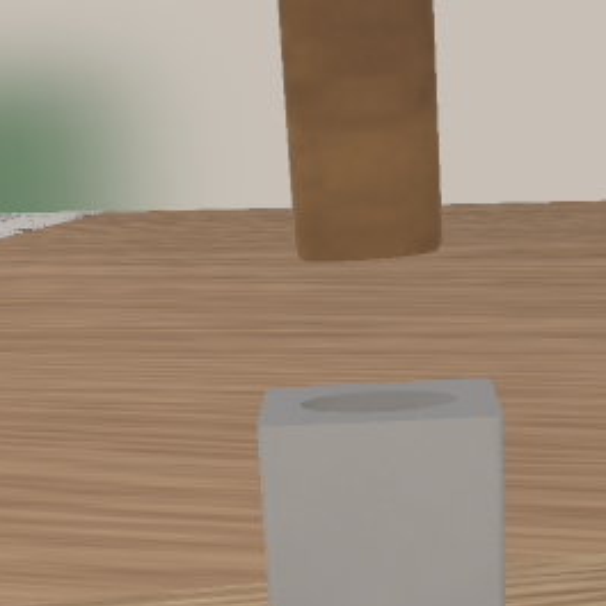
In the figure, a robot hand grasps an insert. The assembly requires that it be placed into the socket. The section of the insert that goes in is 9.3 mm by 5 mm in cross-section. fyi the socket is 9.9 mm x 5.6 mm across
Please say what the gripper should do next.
Twist the insert 7 degrees clockwise, as seen from its tail end. Move the insert 2.6 mm to the near side. Then slide it straight in.

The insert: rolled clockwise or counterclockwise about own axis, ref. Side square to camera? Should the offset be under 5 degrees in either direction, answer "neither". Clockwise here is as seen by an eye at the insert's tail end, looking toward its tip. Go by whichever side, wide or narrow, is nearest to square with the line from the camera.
Counterclockwise
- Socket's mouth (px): x=378, y=401
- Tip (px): x=369, y=254
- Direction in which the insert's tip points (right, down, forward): [0.07, 0.94, 0.33]
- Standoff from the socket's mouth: 8.8 mm
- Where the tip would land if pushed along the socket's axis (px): x=375, y=391
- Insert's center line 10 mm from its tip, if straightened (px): x=362, y=87
